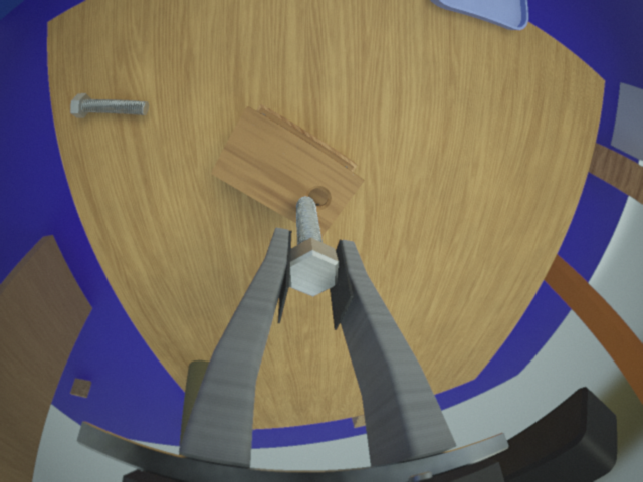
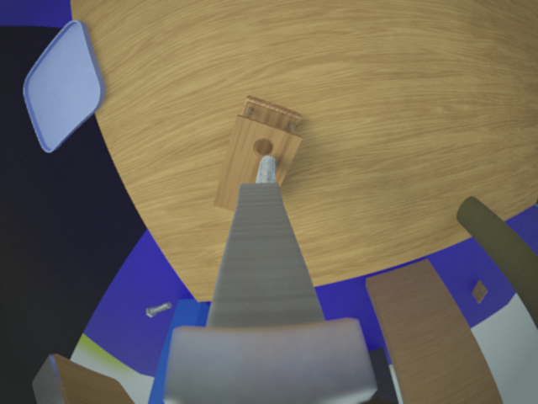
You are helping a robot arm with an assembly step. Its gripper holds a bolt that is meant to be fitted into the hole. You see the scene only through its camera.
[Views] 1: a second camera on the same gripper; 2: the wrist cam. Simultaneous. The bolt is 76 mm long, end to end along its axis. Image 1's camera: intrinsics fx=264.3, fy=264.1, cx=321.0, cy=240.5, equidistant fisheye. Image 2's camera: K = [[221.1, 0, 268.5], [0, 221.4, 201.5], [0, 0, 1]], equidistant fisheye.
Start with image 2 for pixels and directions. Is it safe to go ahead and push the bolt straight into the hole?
Not yet. Swing the bolt's back end 3.2° away from the viewer, pivoting on its tip. Shift the bolt 4.8 mm to the left and 6.7 mm toward the viewer. Then slide it straight in.
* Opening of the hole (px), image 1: (318, 198)
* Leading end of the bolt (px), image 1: (305, 204)
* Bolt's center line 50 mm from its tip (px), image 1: (309, 242)
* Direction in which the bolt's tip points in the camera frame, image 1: [-0.09, -0.47, 0.88]
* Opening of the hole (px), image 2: (264, 148)
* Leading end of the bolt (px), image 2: (268, 162)
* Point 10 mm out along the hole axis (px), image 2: (263, 154)
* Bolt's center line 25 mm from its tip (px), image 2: (265, 179)
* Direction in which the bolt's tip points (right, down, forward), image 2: [0.06, -0.57, 0.82]
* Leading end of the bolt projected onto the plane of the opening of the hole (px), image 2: (269, 157)
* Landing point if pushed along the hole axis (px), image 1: (306, 200)

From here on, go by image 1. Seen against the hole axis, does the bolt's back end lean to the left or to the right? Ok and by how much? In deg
Right, 3.1°

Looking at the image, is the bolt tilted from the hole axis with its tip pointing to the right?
No

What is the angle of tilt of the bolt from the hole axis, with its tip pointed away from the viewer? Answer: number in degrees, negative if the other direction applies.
-0.9

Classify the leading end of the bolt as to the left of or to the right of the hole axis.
Left

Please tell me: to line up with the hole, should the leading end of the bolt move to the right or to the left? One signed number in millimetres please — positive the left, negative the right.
-8.0
